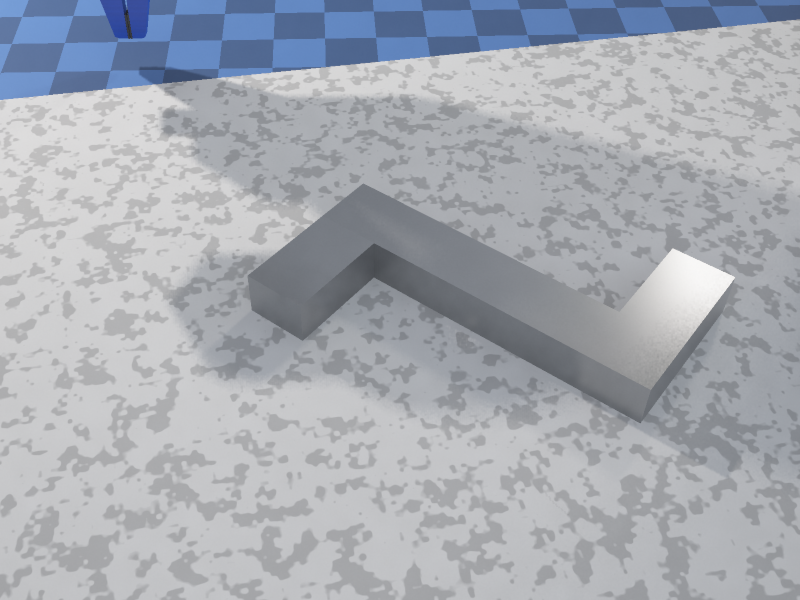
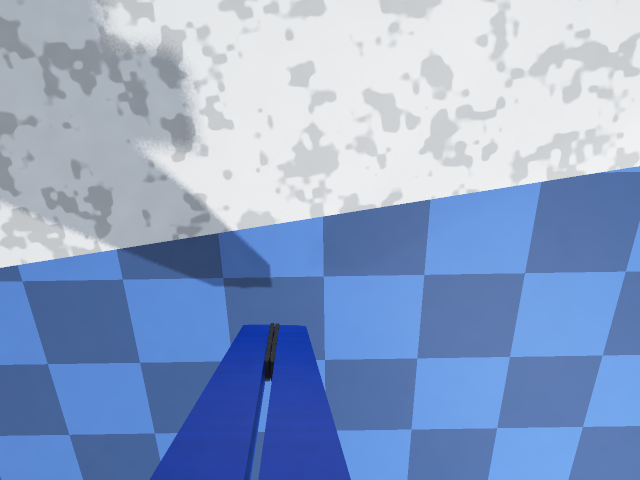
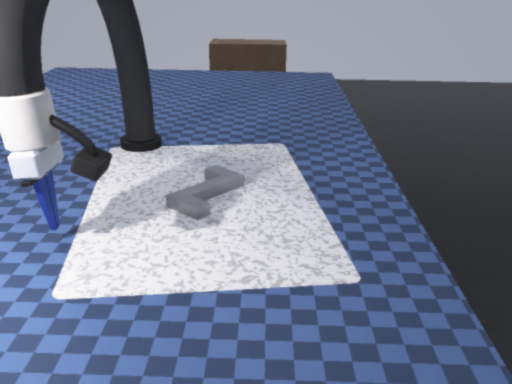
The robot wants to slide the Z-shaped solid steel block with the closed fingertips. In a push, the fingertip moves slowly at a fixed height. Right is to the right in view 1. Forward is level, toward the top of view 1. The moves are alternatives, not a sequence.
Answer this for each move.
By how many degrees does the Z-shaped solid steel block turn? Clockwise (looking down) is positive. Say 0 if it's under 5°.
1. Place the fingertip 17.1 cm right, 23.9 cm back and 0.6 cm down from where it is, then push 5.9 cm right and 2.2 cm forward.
-15
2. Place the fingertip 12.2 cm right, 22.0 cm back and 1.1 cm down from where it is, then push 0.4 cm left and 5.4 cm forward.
19
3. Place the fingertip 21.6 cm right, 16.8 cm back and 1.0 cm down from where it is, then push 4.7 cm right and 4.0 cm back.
9
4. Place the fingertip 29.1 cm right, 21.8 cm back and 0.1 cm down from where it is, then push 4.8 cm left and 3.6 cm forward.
-11
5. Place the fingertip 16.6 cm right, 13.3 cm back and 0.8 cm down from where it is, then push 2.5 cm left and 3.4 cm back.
-16
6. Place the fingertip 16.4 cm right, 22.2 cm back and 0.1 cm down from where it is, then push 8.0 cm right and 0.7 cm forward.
-18
